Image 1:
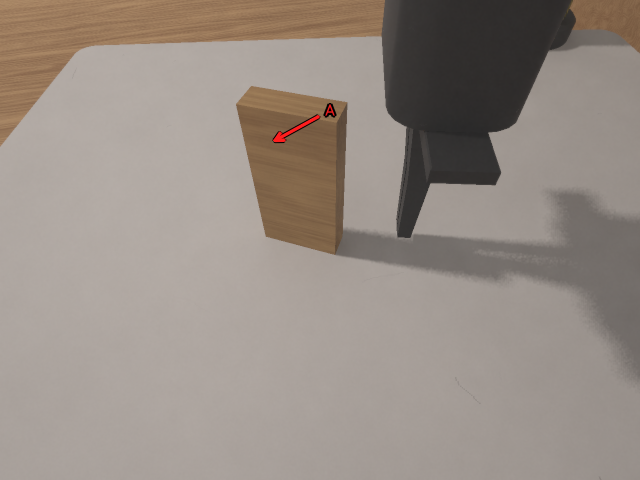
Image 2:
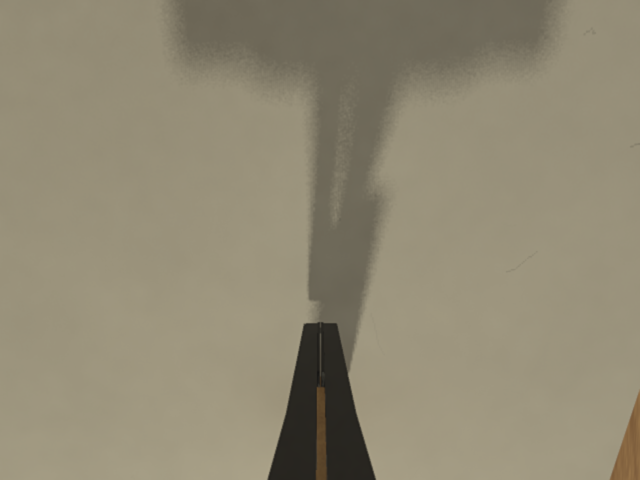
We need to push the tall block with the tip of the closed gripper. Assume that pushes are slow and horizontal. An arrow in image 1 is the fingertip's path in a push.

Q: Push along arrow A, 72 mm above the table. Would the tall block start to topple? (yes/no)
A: yes
